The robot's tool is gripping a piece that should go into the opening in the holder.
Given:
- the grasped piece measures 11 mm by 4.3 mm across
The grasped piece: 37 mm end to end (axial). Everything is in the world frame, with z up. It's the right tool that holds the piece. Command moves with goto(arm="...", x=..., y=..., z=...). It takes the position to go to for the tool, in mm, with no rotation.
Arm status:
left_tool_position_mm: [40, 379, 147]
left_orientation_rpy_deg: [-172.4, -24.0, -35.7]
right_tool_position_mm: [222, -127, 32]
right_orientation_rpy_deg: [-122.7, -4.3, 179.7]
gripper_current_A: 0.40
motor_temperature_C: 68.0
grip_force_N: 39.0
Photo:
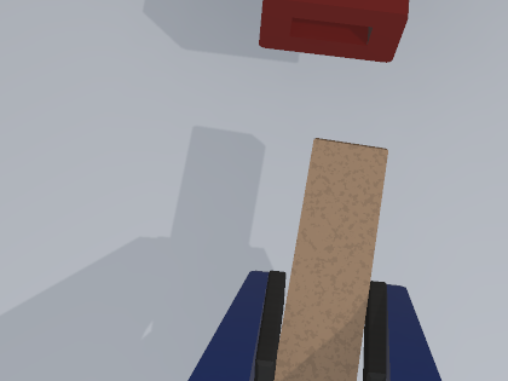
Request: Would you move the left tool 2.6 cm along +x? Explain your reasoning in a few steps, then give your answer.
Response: Now at [40, 379, 147]
Move by [26, 0, 0]
x: 40 + 26 = 66
y: 379 + 0 = 379
z: 147 + 0 = 147
Answer: goto(arm="left", x=66, y=379, z=147)
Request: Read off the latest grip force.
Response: 39.0 N
